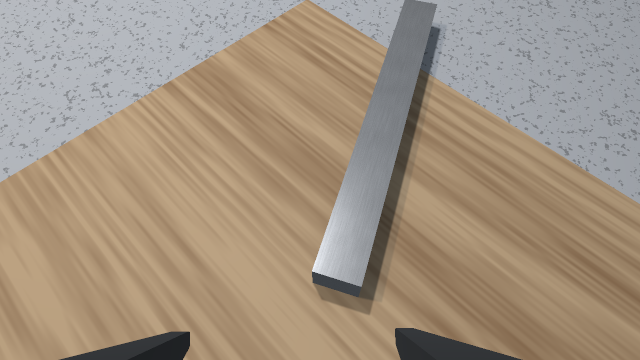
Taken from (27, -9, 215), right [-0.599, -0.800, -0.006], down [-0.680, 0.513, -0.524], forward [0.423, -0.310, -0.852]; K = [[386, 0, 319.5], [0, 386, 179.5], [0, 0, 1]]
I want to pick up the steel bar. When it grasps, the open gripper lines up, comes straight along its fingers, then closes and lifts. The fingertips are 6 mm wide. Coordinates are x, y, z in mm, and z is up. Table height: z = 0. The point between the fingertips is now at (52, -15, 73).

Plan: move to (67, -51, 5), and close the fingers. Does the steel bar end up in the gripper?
No

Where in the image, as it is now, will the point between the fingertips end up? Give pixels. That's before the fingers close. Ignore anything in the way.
(340, 292)
